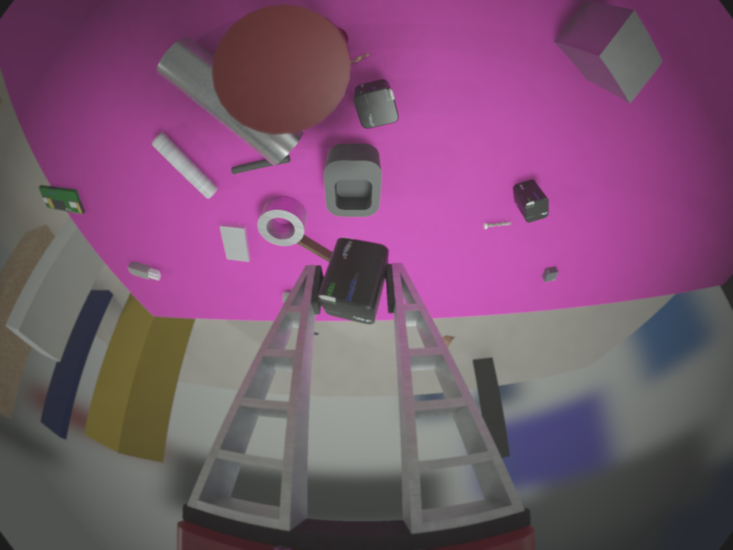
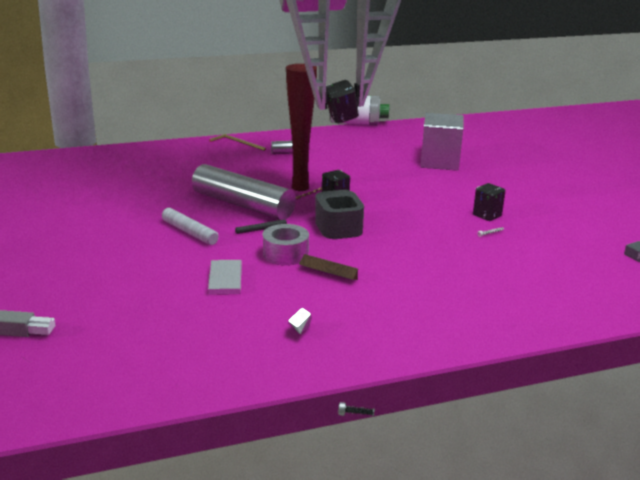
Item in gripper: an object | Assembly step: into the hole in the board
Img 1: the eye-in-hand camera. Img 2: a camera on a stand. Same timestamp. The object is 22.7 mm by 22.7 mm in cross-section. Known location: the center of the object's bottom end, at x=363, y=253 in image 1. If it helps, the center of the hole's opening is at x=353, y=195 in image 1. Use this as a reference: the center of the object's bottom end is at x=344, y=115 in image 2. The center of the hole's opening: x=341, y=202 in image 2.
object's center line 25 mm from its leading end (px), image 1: x=348, y=305
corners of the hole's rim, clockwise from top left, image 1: x=334, y=179, x=372, y=180, x=371, y=210, x=335, y=209
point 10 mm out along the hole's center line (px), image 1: x=353, y=203
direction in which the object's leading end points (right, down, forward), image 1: [0.24, -0.87, 0.43]
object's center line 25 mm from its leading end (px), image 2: x=340, y=91
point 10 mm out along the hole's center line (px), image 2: x=341, y=192
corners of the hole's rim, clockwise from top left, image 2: x=324, y=198, x=350, y=195, x=359, y=206, x=331, y=209
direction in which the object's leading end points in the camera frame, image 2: [0.16, 0.72, 0.68]
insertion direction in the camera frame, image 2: [-0.02, 0.89, 0.46]
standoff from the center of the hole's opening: 75.7 mm
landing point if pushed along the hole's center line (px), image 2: x=341, y=192
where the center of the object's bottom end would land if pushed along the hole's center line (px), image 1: x=363, y=168

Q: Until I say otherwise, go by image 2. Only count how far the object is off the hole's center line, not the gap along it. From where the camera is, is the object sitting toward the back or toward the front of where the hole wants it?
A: back

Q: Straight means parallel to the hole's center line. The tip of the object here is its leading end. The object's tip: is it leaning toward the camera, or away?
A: away

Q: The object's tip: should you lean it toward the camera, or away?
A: toward

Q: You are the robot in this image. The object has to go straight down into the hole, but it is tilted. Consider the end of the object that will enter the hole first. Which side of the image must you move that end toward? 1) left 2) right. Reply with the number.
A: 1

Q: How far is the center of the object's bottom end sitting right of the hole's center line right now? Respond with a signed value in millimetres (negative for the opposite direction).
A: -0.4

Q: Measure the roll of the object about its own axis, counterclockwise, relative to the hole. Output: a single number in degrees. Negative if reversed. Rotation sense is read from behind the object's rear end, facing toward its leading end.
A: 3
